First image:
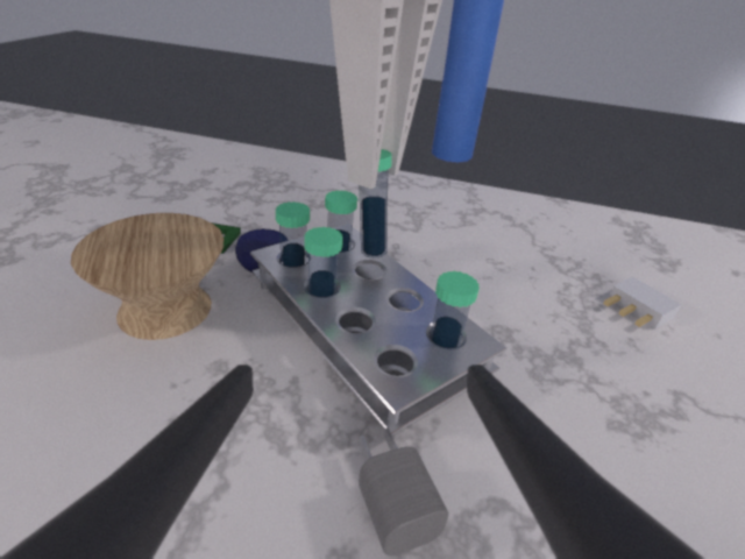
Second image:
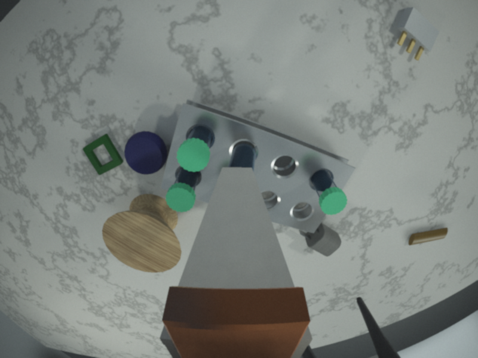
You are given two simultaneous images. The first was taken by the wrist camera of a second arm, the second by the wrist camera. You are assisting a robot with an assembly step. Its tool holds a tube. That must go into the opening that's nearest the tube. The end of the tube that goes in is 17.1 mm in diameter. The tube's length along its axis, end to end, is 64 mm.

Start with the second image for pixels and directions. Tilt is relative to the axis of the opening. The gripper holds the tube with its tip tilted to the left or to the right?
The tip is tilted to the right.

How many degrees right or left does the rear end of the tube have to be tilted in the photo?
6° right.

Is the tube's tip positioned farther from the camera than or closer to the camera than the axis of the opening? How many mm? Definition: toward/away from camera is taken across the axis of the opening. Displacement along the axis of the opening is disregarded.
closer, 4 mm
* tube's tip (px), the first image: x=374, y=252
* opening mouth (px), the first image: x=369, y=269
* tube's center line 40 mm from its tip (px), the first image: x=373, y=193
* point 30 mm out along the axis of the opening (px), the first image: x=373, y=229
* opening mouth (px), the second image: x=243, y=152
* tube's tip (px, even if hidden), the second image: x=244, y=153
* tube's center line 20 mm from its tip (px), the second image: x=241, y=165
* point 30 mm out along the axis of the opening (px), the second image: x=244, y=170
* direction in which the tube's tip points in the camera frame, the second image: [0.11, -0.49, 0.86]
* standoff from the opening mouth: 11 mm
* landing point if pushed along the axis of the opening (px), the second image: x=243, y=147
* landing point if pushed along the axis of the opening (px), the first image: x=372, y=266
